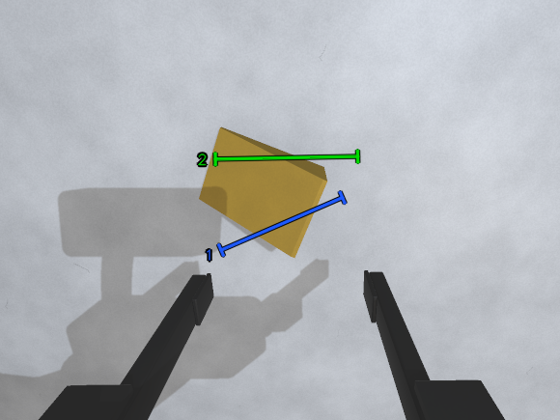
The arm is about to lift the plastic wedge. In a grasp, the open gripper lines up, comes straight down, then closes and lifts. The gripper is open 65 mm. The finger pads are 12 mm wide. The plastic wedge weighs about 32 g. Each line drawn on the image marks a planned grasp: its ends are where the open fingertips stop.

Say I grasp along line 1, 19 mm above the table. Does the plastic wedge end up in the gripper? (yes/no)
no
